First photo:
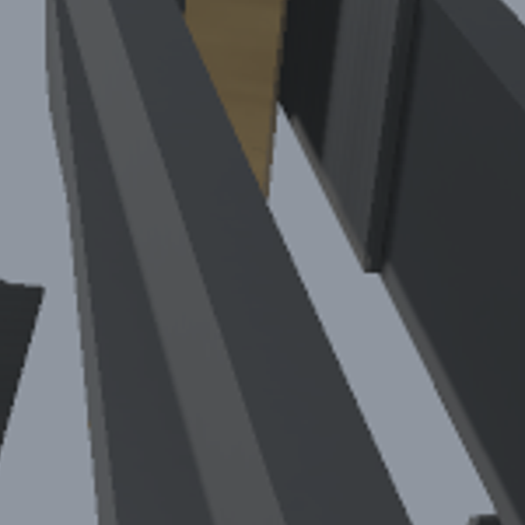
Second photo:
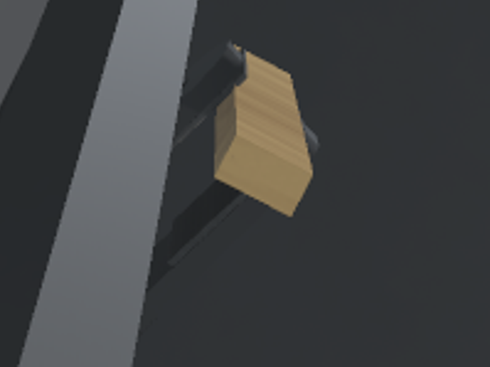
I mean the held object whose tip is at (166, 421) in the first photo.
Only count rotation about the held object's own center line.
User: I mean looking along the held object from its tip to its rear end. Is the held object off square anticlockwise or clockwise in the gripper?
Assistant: Anticlockwise
